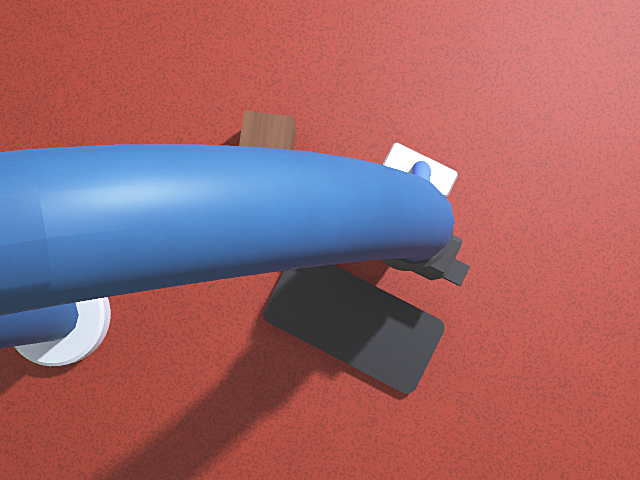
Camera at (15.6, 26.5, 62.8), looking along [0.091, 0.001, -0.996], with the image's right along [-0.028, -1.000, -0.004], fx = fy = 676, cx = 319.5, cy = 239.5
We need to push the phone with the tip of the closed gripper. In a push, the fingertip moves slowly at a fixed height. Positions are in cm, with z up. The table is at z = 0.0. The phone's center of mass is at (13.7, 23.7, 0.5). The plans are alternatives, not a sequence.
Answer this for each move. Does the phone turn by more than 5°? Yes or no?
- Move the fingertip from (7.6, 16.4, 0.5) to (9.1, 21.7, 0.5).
Yes
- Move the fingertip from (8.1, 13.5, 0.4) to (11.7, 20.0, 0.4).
No
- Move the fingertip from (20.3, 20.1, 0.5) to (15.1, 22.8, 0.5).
No
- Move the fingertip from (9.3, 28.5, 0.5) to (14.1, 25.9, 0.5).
Yes
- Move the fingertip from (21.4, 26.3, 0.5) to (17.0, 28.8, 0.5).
Yes
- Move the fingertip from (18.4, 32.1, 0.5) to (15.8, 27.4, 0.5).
No
